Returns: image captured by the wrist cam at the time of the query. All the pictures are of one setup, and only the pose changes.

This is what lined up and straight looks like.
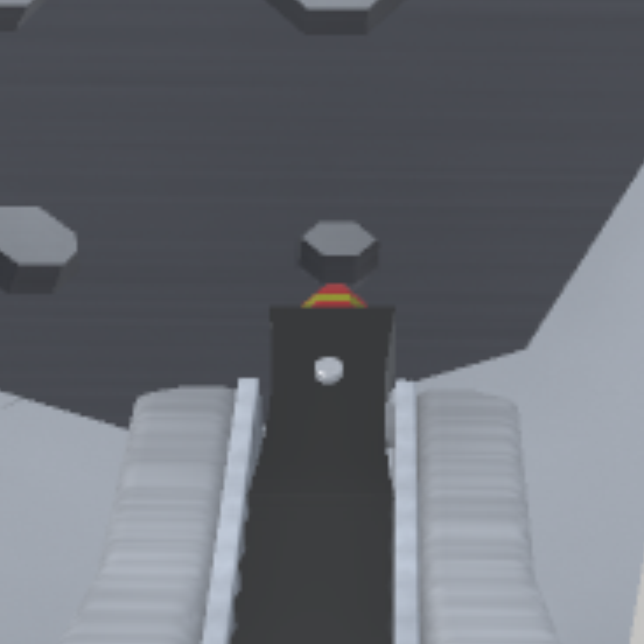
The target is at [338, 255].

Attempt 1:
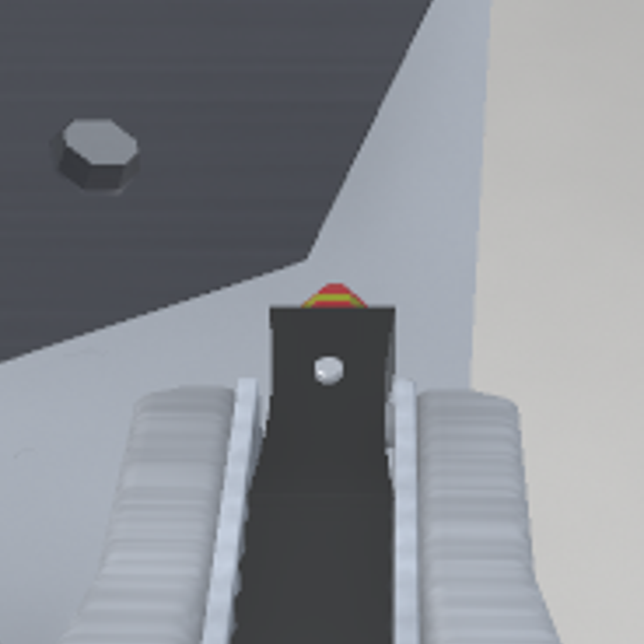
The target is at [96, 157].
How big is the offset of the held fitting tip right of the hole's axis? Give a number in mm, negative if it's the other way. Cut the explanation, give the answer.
22
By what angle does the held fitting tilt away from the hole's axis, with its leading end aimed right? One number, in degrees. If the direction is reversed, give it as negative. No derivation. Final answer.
1
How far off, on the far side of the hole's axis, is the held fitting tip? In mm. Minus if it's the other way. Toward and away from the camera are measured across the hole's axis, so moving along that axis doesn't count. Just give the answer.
7
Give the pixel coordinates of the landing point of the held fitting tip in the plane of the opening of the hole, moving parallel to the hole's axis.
[336, 259]
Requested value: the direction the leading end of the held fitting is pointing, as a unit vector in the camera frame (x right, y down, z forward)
[0.01, -0.57, 0.82]
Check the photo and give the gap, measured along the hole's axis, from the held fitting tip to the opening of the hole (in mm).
6 mm

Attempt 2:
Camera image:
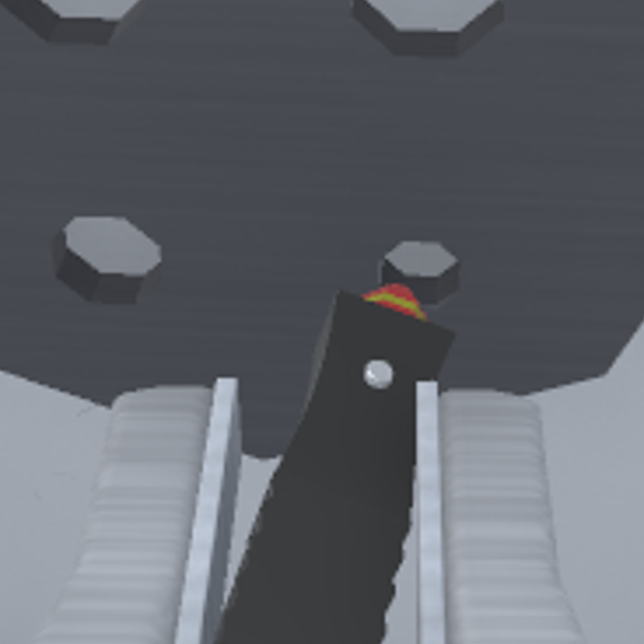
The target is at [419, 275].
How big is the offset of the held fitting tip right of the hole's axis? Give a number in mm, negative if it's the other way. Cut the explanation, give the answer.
-2
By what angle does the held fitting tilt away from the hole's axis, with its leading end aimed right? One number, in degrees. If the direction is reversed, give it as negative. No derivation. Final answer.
7
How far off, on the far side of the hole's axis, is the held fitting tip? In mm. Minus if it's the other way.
-1
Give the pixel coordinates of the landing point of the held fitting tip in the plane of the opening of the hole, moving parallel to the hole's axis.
[400, 262]
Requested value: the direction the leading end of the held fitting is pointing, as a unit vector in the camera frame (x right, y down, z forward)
[0.19, -0.57, 0.80]
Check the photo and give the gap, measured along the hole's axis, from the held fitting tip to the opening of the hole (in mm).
5 mm

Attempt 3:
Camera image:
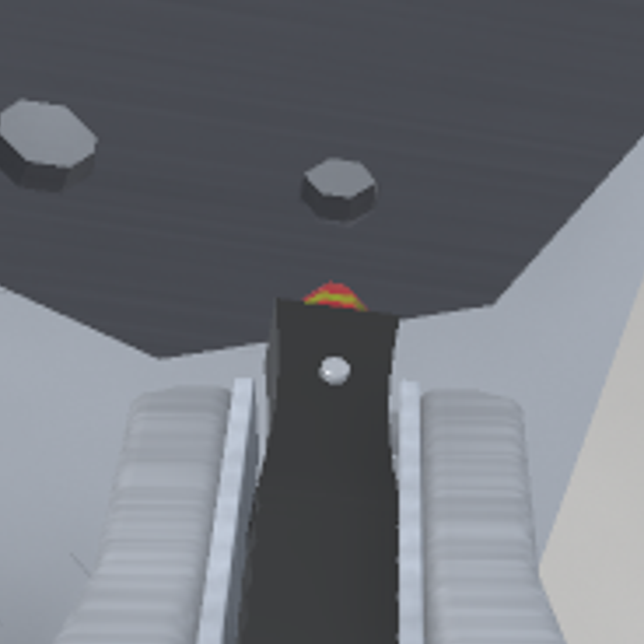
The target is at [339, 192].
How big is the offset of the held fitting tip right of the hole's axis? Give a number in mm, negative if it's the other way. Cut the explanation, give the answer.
0
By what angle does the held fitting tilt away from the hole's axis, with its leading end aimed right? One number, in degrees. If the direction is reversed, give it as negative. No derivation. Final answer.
0
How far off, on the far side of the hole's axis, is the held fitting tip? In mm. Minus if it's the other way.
0
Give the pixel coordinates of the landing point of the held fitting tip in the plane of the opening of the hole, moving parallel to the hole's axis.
[339, 190]
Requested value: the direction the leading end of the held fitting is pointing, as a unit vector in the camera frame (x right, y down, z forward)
[0.01, -0.57, 0.82]
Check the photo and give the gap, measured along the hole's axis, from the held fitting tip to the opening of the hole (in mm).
16 mm

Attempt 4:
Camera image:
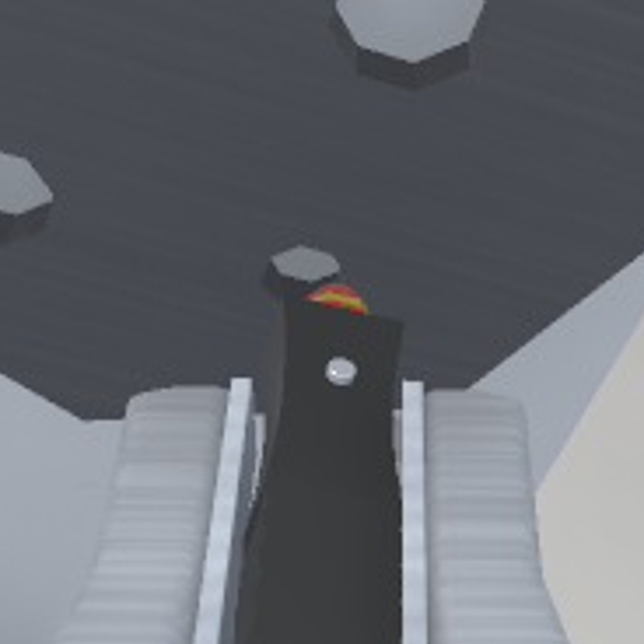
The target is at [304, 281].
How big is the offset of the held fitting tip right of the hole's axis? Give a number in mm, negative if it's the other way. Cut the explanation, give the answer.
3
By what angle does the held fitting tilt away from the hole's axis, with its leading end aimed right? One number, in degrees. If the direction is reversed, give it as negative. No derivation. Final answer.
0
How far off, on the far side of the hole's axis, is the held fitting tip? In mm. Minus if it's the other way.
-3
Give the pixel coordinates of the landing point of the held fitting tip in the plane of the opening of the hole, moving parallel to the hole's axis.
[337, 259]
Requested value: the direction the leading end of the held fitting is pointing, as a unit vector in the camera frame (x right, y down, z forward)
[0.01, -0.57, 0.82]
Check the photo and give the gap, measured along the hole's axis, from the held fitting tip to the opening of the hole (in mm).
5 mm

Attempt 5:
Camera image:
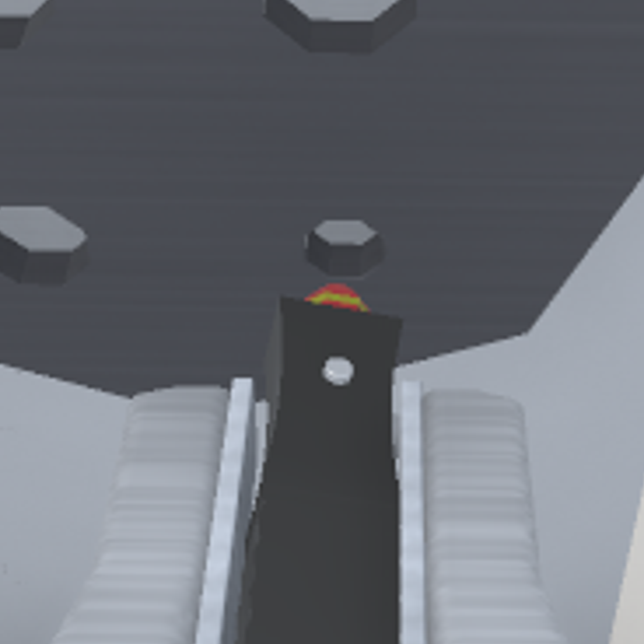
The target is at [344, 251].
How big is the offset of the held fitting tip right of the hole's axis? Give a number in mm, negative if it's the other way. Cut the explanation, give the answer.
-1
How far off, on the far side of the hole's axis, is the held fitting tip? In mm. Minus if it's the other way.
-2
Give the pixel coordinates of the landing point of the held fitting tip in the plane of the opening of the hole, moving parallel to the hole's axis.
[338, 238]
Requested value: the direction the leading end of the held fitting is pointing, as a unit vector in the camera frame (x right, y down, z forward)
[0.01, -0.57, 0.82]
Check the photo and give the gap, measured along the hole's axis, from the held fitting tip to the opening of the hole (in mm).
7 mm

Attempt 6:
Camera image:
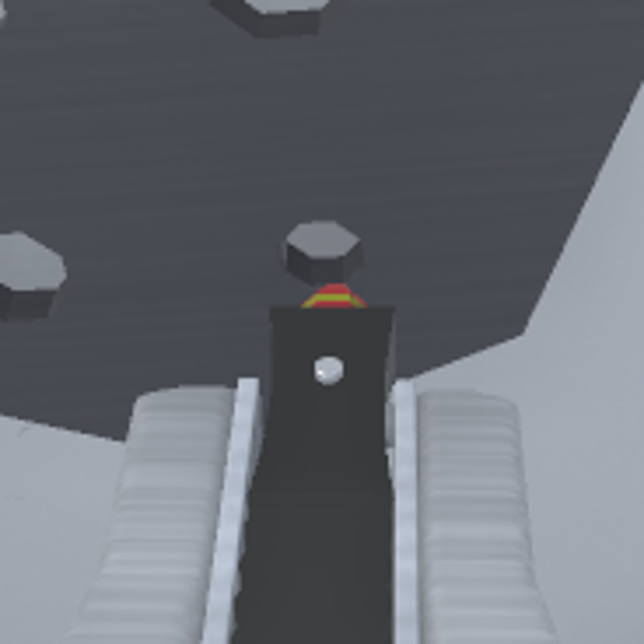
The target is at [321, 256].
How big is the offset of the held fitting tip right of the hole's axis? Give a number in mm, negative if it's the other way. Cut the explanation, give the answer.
2
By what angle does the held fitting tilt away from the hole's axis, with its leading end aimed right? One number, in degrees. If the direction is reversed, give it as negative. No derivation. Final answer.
0
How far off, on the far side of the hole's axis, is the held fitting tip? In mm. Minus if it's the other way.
0
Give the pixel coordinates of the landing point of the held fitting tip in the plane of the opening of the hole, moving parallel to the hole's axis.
[338, 255]
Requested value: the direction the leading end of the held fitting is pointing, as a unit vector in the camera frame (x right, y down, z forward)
[0.01, -0.57, 0.82]
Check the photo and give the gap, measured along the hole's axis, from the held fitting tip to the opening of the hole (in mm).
6 mm

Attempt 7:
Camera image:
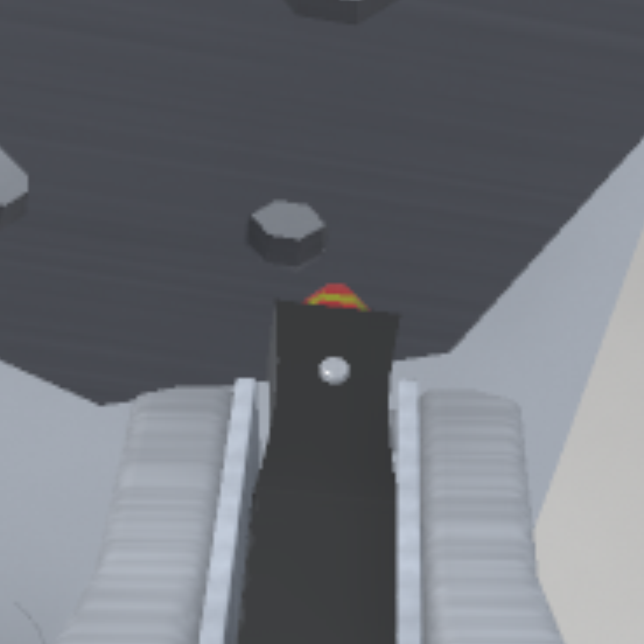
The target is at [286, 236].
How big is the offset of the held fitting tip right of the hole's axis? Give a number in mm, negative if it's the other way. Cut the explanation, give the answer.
5
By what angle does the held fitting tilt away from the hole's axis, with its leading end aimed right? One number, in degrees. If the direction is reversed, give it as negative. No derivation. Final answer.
0
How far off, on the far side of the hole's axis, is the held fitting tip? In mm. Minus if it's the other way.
0
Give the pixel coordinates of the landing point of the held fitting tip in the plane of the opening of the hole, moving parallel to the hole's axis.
[339, 241]
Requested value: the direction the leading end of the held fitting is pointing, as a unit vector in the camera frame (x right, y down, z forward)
[0.01, -0.57, 0.82]
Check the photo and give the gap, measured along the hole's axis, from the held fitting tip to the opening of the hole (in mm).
8 mm
